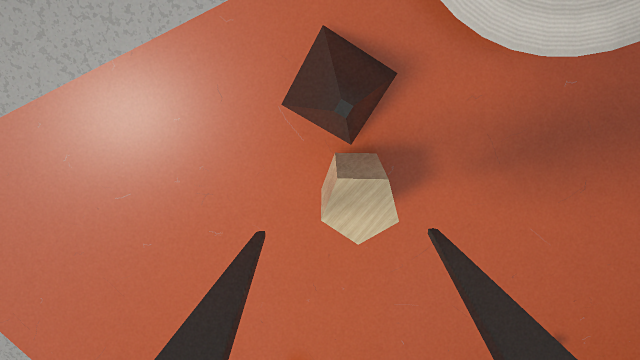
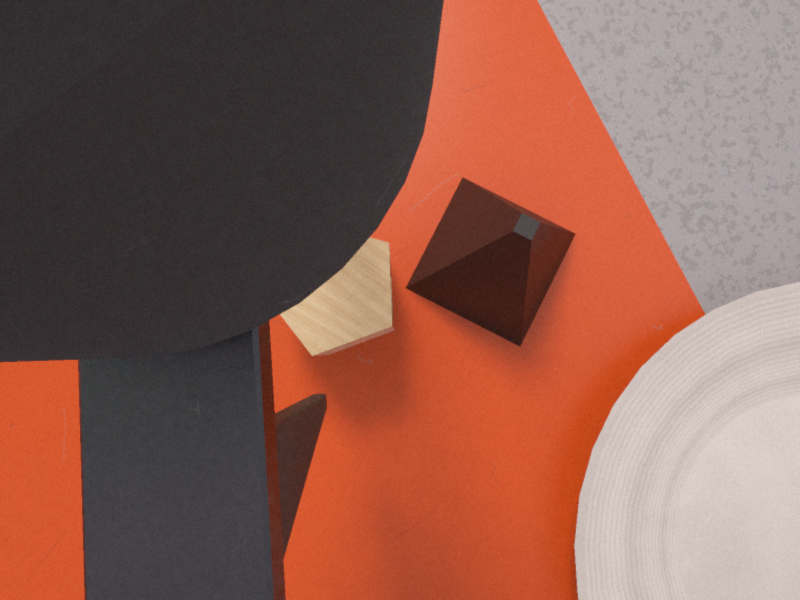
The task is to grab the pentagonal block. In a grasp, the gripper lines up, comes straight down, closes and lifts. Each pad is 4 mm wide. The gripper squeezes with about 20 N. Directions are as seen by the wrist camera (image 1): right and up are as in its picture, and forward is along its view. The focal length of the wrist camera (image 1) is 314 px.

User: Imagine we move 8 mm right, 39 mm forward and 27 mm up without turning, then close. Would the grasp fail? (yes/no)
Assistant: no

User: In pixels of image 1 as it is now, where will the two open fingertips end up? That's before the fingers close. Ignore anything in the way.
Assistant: (289, 179) and (419, 176)

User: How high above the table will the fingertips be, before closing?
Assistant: 10 mm

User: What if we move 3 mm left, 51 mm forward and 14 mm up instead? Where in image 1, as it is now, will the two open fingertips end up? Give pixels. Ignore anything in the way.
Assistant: (274, 199) and (396, 197)

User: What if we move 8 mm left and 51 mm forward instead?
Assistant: (266, 220) and (388, 218)
